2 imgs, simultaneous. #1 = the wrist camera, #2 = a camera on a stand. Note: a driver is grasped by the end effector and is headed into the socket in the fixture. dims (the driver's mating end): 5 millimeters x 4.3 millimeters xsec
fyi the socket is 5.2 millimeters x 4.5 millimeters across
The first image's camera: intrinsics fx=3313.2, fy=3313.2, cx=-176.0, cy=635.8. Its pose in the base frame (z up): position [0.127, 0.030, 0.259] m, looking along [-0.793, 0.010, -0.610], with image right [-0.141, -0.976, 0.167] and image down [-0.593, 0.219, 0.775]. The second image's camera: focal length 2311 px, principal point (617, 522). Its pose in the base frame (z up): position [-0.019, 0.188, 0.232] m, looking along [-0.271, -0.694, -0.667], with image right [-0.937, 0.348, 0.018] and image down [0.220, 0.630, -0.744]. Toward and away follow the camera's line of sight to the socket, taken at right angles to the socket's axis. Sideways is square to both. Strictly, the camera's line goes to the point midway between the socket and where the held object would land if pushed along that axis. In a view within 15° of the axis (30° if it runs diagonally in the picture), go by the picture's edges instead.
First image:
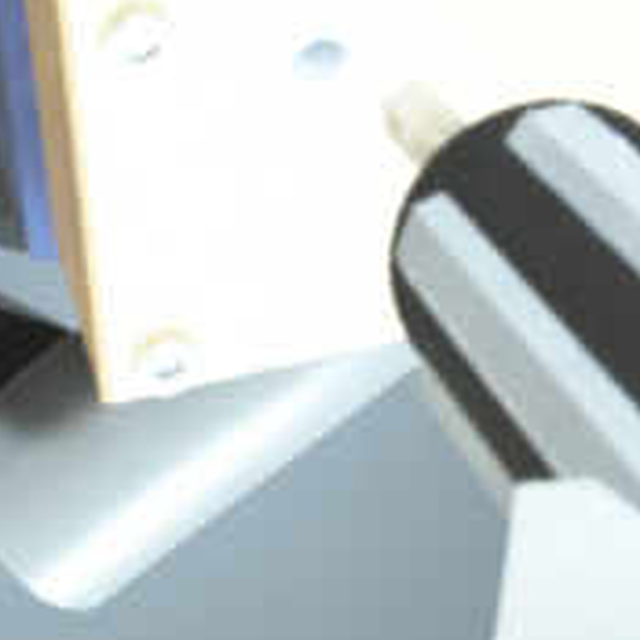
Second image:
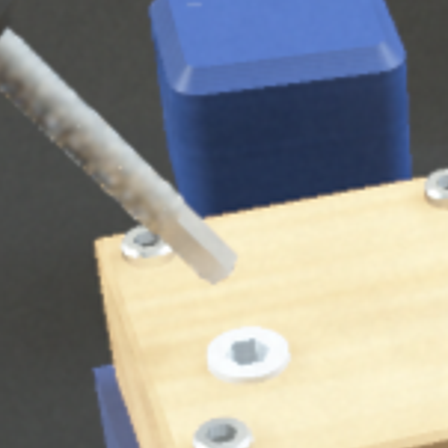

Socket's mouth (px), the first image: (319, 60)
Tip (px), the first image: (409, 110)
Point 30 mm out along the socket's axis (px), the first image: (428, 341)
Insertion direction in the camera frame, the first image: [-0.17, -0.77, 0.61]
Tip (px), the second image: (221, 268)
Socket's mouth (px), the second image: (247, 352)
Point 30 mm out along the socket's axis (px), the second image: (221, 117)
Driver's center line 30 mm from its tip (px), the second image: (42, 96)
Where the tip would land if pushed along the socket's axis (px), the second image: (228, 329)
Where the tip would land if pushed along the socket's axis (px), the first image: (379, 37)
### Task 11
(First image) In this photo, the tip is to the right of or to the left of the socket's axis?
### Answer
Right
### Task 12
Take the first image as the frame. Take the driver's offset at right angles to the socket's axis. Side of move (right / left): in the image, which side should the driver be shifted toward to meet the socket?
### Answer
Left
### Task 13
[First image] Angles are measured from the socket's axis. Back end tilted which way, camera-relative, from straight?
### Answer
Toward the camera.
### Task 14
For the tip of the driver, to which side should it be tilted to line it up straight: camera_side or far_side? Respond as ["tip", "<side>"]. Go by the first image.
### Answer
["tip", "camera_side"]
